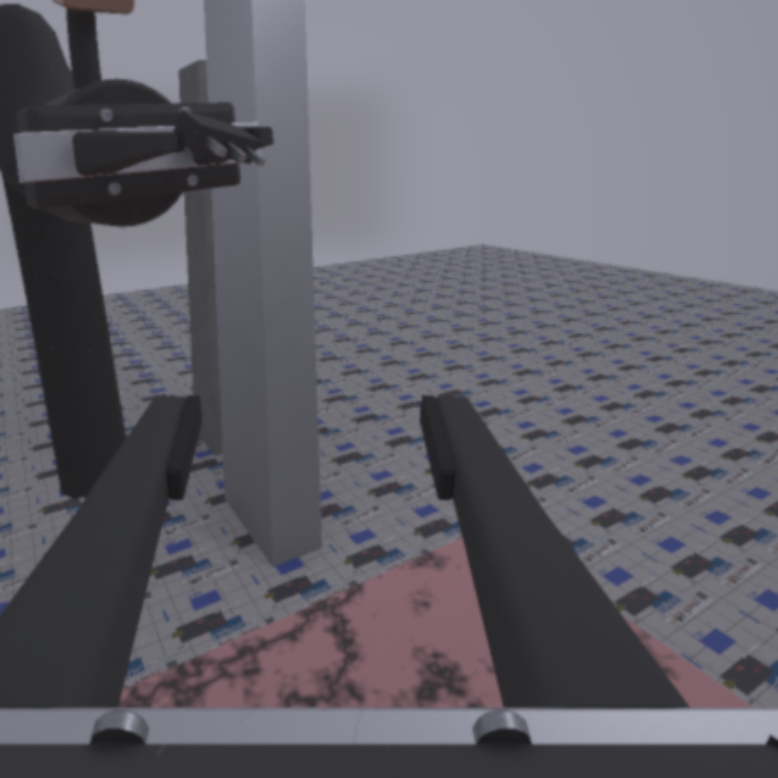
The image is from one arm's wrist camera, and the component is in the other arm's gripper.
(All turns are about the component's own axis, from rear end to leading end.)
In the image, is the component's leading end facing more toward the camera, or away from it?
Toward

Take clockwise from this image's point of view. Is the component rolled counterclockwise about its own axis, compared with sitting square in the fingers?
No
